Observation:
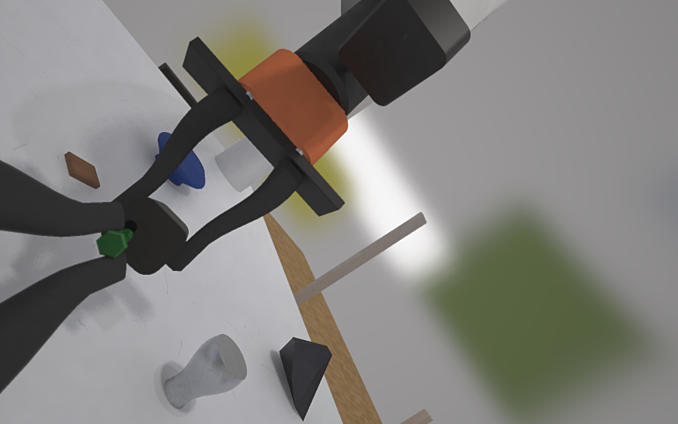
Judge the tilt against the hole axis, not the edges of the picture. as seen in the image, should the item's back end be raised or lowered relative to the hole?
it should be raised.
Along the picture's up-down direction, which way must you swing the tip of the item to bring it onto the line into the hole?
Downward
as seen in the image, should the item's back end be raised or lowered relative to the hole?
it should be raised.
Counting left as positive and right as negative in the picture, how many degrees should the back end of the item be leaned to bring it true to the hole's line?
2°
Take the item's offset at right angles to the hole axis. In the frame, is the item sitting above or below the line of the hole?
Below
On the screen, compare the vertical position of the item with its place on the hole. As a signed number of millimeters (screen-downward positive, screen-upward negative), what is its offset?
+2.2 mm
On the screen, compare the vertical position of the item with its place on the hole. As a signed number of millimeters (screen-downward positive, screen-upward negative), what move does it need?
-2.2 mm
